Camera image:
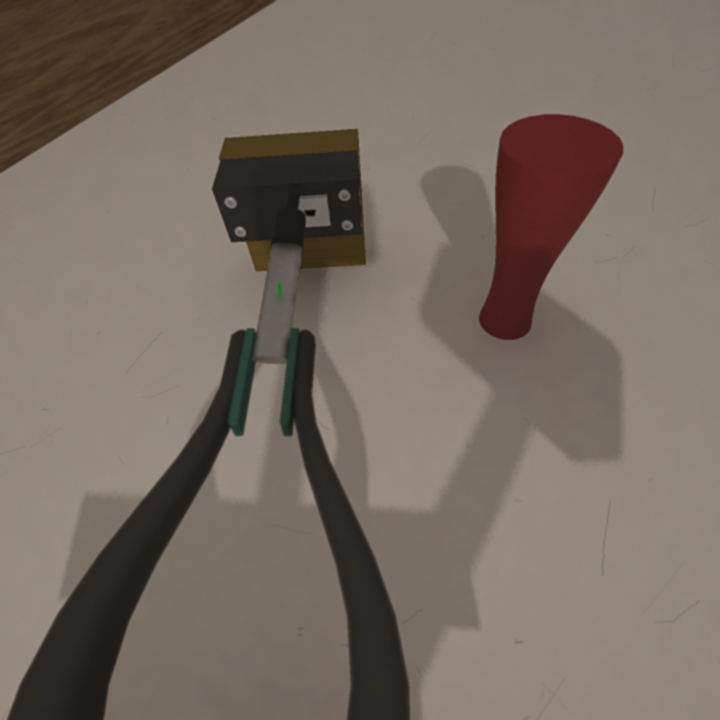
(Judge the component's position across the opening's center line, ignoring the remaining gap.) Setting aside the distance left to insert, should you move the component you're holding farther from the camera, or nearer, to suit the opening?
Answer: Farther

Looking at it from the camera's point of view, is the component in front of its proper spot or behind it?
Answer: front

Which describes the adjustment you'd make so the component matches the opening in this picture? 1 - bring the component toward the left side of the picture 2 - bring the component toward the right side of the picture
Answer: 2

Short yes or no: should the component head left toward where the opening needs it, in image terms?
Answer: No

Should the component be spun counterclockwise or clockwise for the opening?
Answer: Counterclockwise

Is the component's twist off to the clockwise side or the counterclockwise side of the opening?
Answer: clockwise

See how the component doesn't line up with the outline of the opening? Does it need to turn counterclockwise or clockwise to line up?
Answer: counterclockwise
